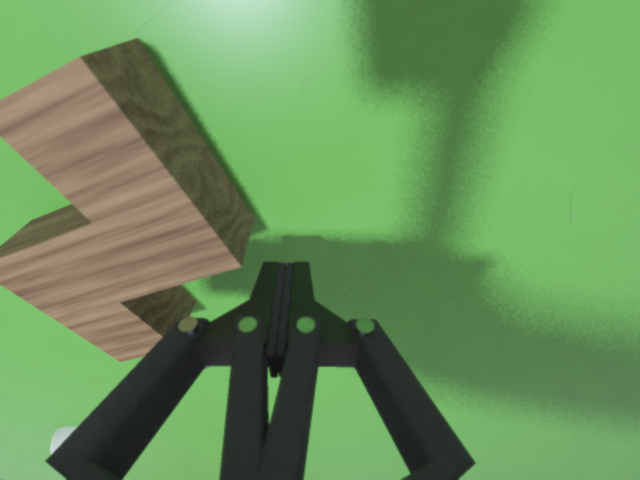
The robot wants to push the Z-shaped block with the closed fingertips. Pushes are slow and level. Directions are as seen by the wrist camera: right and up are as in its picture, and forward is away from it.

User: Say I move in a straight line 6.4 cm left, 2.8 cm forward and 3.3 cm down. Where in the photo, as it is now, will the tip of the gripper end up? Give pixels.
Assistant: (142, 344)

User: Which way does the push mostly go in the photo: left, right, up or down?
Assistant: left

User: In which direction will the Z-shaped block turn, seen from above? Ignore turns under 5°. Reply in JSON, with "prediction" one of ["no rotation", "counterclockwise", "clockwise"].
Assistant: {"prediction": "clockwise"}

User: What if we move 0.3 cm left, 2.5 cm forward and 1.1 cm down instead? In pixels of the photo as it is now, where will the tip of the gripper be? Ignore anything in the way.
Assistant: (285, 294)

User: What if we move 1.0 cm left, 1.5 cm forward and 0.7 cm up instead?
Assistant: (265, 252)

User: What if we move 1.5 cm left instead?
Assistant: (242, 274)

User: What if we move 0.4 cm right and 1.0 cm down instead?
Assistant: (300, 302)

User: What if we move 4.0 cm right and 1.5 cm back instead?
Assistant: (418, 280)
